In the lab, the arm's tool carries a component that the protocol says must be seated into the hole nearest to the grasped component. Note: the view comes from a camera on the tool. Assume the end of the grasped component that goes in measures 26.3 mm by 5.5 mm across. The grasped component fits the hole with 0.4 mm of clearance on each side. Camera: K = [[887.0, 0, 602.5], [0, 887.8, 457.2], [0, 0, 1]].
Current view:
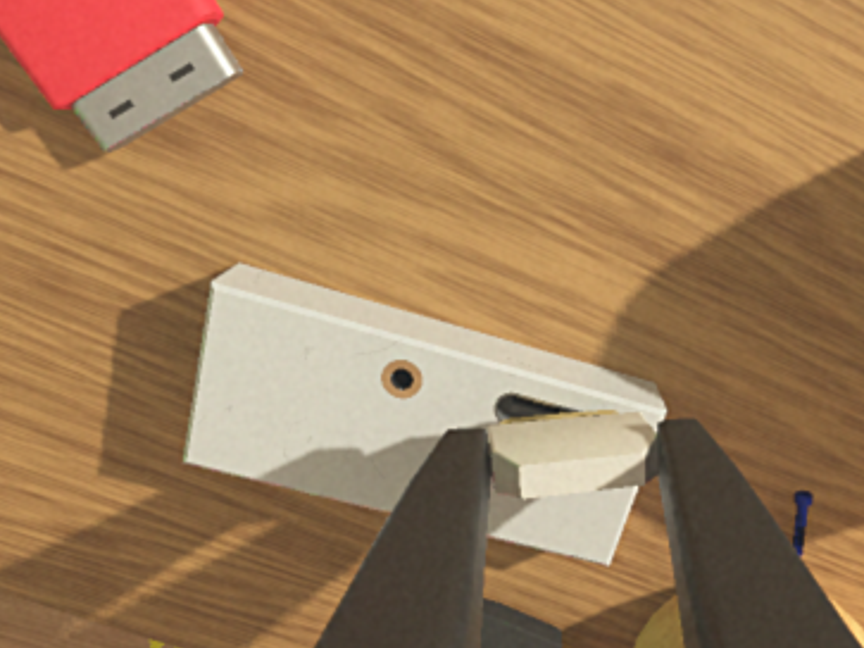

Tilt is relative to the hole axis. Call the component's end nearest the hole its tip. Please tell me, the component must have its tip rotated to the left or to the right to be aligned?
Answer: To the right.
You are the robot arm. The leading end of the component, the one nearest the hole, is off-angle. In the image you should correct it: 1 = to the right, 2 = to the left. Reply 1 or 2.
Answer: 1
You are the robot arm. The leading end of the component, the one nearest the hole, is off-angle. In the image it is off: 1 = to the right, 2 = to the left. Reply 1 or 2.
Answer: 2
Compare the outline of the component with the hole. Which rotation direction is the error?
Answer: Counterclockwise
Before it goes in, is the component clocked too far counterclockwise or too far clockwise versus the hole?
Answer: counterclockwise
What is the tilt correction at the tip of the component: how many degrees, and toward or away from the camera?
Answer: 2° toward the camera
